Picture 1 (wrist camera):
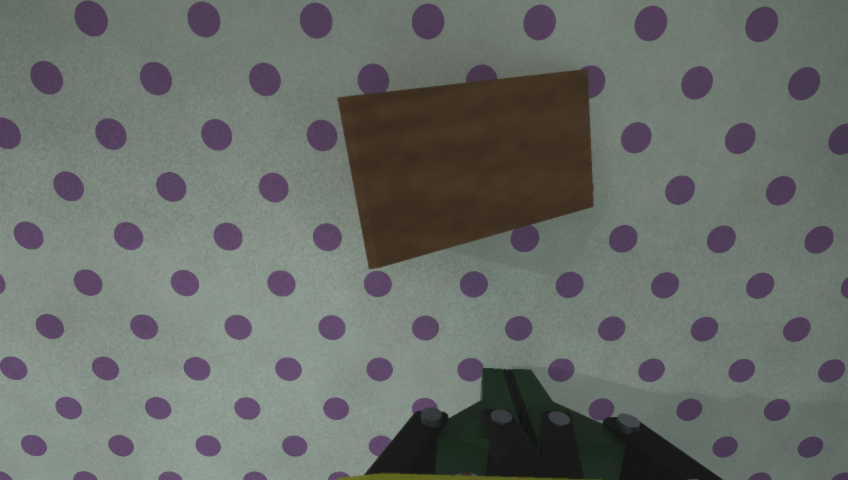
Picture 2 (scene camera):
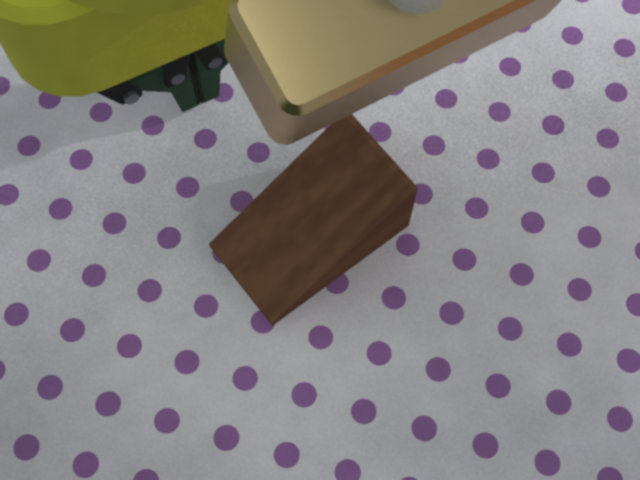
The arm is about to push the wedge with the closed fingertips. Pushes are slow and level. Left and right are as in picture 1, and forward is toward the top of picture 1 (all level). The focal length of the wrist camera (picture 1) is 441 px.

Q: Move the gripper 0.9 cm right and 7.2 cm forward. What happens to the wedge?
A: It slides, and turns counterclockwise by about 45° (seen from above).

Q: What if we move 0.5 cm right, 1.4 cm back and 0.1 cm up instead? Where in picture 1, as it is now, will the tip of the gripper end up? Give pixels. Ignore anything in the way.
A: (523, 431)
